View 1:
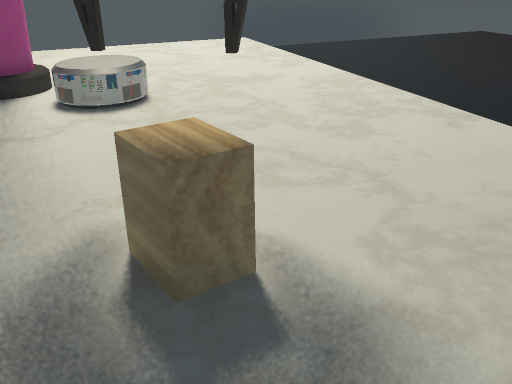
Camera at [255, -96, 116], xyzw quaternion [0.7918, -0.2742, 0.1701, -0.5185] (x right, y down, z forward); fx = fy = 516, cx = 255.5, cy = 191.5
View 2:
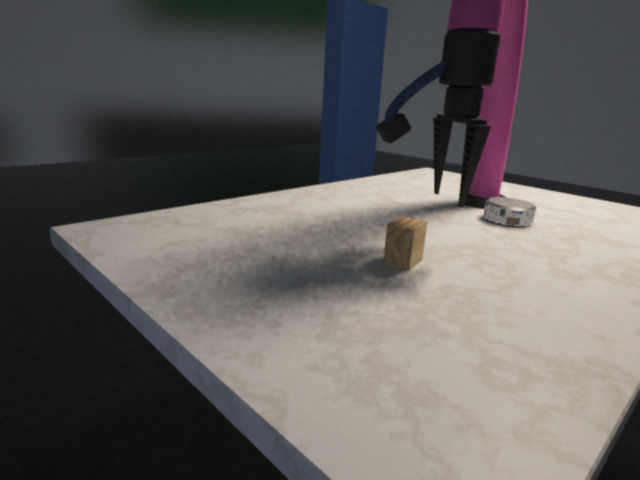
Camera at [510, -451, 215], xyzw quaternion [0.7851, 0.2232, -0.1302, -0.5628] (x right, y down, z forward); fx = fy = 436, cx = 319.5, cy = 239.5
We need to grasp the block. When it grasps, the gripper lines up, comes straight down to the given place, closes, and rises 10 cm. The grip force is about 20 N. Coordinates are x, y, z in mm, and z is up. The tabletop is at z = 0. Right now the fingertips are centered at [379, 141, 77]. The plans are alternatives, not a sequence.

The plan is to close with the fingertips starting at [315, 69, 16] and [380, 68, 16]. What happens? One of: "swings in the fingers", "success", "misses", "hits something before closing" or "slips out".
success

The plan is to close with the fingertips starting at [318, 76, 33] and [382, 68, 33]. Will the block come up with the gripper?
Yes

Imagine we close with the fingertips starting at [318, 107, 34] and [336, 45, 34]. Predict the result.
It slips out as the fingers close.

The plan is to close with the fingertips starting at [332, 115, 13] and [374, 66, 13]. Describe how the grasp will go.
It slips out as the fingers close.

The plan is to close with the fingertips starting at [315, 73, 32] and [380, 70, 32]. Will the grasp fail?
No

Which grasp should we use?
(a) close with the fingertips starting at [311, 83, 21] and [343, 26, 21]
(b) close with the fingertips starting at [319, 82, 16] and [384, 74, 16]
(b)

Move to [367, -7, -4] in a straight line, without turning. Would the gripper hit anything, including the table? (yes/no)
yes

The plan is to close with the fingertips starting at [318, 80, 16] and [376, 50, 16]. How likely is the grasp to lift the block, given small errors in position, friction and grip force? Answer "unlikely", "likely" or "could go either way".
likely

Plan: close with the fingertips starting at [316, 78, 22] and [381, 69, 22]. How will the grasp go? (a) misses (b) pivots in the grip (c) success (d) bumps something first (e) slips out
c

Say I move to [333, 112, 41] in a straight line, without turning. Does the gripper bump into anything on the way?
Yes

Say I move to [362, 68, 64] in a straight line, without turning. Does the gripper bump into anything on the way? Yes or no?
No
